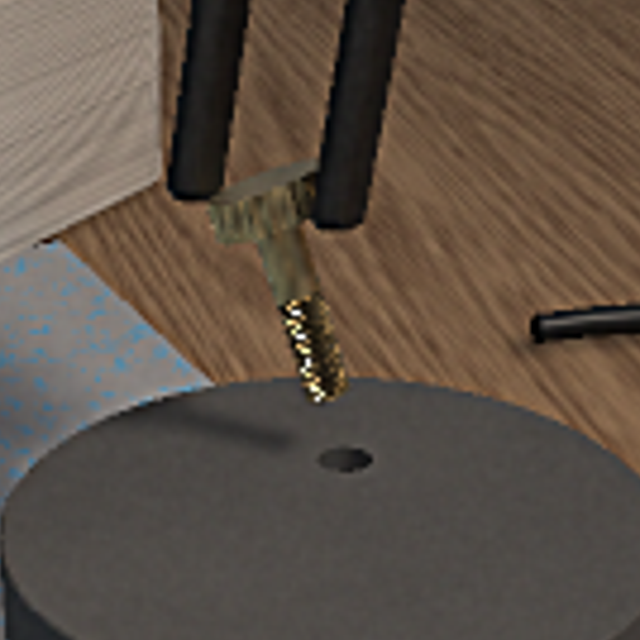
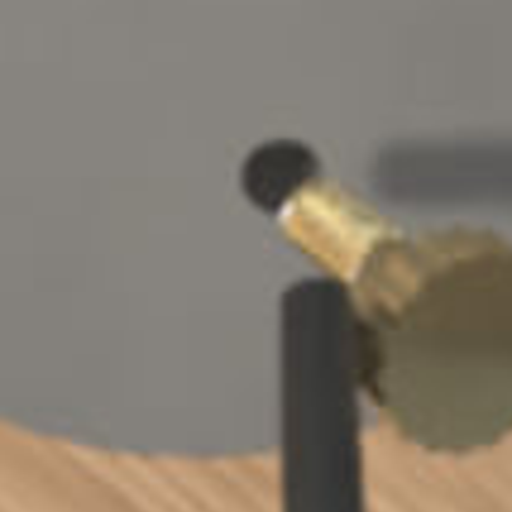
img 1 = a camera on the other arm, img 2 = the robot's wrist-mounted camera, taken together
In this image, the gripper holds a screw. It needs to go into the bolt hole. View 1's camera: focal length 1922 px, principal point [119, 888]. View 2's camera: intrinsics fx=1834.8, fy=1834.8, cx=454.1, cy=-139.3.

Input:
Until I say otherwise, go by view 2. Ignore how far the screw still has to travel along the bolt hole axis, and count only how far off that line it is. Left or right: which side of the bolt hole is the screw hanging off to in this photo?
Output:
right
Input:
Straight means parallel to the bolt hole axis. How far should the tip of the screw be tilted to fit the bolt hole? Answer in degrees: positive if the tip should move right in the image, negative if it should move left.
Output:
+21°
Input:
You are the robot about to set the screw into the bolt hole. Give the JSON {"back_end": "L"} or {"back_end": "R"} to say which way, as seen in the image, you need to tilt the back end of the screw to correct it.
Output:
{"back_end": "L"}
